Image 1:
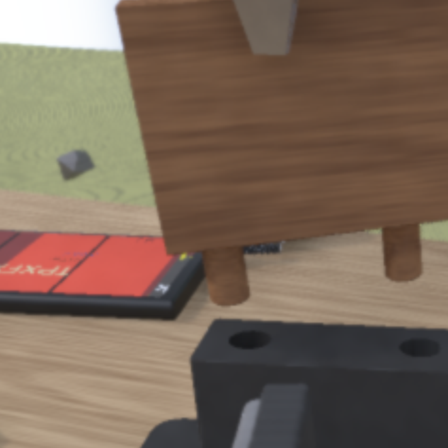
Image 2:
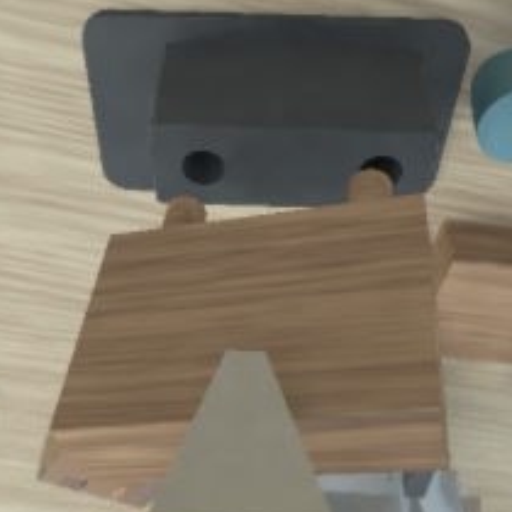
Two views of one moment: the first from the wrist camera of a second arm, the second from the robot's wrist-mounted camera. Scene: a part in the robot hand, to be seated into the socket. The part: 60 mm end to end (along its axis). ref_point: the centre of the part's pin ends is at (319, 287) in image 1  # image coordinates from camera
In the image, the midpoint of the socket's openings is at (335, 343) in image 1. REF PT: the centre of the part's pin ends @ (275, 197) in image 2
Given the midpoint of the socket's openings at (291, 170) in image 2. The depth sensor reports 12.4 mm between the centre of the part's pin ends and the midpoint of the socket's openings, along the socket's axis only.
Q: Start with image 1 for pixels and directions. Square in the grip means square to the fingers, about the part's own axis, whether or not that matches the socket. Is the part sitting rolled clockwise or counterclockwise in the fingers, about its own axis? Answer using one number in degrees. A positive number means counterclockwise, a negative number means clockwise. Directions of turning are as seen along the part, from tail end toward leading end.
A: 17
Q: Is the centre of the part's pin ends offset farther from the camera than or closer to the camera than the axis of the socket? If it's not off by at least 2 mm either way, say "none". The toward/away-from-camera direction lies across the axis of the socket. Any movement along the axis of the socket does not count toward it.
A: farther
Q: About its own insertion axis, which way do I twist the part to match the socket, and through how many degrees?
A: Clockwise, through 17 degrees.
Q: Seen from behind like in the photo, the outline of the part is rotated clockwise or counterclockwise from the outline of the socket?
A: counterclockwise
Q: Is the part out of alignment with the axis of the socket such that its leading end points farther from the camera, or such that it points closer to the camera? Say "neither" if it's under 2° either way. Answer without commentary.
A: neither
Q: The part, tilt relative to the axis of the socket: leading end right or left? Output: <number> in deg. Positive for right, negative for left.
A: 5
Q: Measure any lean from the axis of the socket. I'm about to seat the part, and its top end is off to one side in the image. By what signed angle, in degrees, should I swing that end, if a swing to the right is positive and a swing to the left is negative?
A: 5°
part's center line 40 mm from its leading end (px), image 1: (296, 101)
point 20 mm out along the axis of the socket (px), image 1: (333, 260)
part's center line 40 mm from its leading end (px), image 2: (257, 349)
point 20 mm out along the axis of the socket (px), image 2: (293, 233)
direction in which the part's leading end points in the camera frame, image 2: [0.11, -0.75, 0.65]
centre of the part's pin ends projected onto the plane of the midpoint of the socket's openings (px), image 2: (275, 159)
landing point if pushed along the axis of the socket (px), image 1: (320, 337)
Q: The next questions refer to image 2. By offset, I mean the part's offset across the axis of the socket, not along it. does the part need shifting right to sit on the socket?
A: yes
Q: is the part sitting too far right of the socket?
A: no
